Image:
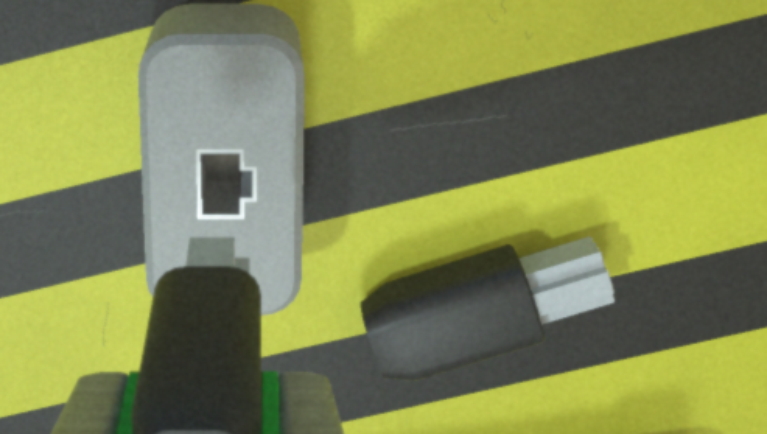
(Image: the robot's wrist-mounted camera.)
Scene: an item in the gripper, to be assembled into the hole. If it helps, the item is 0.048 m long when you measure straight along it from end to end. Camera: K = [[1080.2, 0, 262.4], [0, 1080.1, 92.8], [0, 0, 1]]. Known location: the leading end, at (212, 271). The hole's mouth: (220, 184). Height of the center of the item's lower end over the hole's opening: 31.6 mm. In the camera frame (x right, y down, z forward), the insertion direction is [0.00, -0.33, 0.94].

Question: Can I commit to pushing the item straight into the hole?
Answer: Yes. It's lined up and straight, so slide it straight in.
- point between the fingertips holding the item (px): (204, 385)
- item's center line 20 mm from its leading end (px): (206, 345)
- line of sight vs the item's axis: 29°
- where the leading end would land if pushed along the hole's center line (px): (220, 184)
